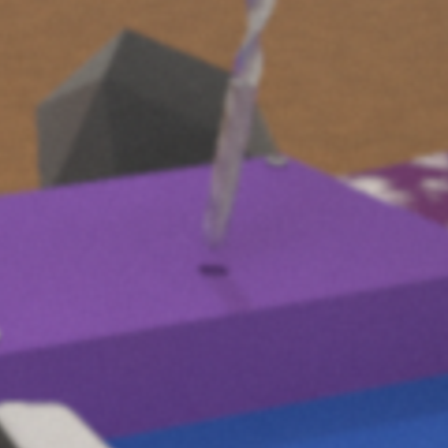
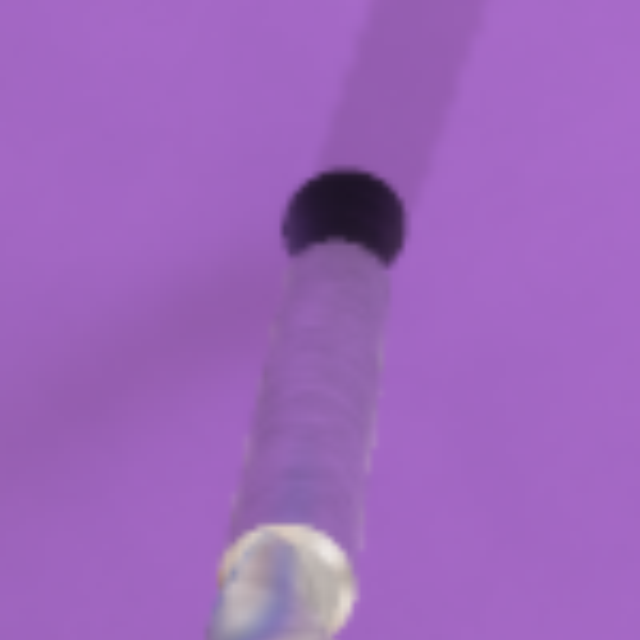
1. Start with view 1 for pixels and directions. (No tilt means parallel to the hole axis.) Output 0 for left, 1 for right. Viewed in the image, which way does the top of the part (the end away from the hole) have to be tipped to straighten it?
0
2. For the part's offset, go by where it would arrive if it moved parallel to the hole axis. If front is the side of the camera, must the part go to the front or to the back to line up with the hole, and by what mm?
To the front, 1 mm.
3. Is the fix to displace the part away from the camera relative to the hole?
No
